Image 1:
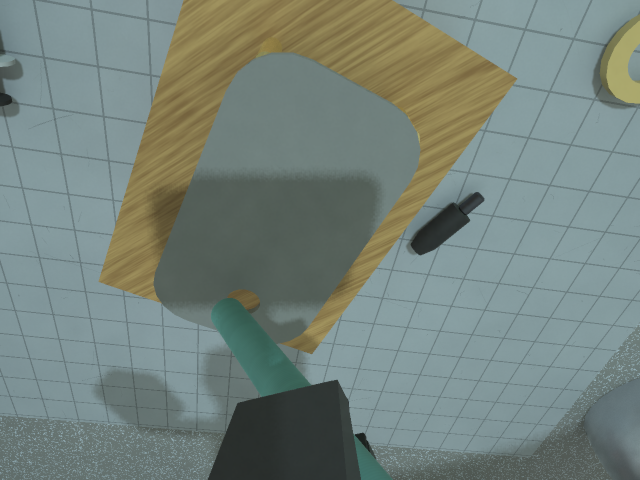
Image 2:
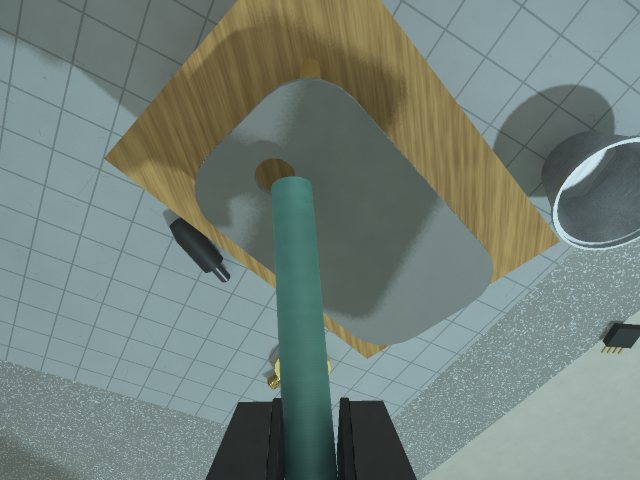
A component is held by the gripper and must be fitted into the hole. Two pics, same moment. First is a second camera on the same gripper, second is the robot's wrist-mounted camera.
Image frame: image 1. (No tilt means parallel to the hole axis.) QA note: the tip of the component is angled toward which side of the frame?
Left
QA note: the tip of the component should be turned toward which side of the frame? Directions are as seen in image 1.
Right
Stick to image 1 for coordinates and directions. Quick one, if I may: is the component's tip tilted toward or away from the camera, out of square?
Away
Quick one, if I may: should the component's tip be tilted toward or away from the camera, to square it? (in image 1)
Toward
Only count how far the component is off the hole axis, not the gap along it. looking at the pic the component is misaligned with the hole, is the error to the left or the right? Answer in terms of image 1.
to the left
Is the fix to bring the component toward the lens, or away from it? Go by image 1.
Away from the lens, 2.8 mm.
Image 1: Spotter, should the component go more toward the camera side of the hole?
No
